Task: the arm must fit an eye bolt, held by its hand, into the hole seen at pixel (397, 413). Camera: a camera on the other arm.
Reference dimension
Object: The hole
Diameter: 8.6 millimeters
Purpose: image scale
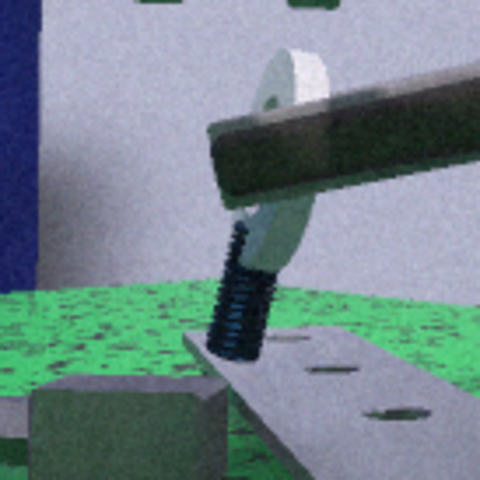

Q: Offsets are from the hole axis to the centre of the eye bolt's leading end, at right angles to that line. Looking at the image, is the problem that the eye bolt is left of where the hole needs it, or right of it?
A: It's left of it.

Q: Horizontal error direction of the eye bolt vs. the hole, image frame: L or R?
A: L

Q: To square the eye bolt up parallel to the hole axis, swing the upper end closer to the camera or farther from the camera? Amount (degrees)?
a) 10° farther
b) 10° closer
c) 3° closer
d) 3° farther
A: a

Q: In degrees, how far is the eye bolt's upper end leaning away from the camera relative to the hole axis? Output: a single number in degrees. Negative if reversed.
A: -10

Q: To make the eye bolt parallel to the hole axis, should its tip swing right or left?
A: right

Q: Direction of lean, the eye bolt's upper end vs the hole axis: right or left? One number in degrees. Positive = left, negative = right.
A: -15

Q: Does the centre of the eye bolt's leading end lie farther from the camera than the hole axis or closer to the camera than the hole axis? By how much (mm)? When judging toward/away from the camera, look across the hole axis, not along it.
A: Hard to tell from this view: probably between 11.0 mm farther and 21.0 mm farther. A closer look or another angle would help.
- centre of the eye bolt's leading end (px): [231, 352]
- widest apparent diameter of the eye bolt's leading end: 56 px
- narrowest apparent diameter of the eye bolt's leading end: 18 px
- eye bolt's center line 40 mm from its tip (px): [300, 69]
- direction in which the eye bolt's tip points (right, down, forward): [-0.23, 0.97, 0.01]
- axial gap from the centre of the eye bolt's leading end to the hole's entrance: 5.8 mm
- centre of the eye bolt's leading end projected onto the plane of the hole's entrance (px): [232, 397]
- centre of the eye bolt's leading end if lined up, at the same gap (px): [395, 365]
